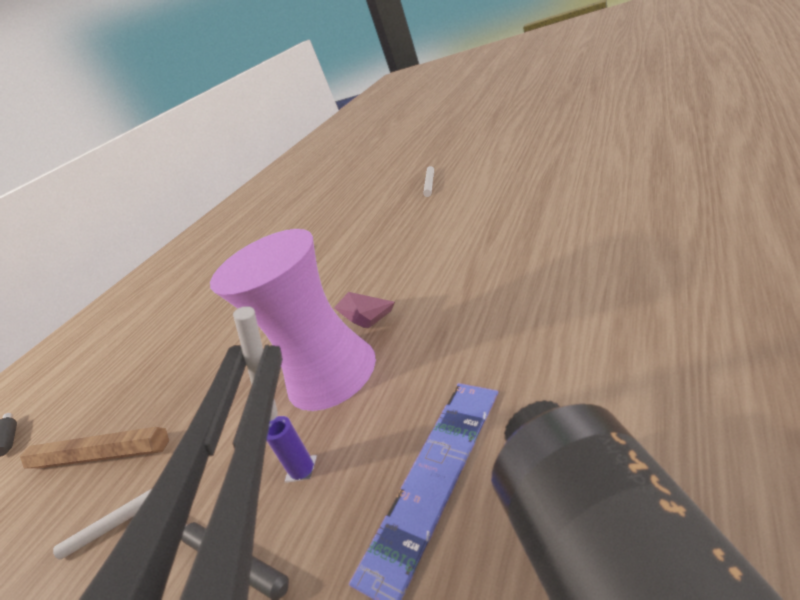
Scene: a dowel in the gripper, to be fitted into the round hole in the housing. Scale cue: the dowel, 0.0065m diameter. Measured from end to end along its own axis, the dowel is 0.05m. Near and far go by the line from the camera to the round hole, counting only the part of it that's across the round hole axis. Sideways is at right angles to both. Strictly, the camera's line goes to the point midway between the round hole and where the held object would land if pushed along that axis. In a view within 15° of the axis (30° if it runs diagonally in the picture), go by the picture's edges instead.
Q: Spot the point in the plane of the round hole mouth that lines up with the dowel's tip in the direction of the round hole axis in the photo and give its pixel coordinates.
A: (276, 427)
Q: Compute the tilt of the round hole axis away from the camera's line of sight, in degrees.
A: 47
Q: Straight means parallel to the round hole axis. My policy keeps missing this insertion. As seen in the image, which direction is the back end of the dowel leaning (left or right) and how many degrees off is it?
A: Right, 11 degrees
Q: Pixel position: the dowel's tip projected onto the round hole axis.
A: (268, 414)
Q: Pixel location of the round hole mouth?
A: (276, 427)
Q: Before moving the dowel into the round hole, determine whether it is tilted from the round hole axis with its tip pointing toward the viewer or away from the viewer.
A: away
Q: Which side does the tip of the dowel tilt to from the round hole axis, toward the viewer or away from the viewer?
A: away
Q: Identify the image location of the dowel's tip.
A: (269, 414)
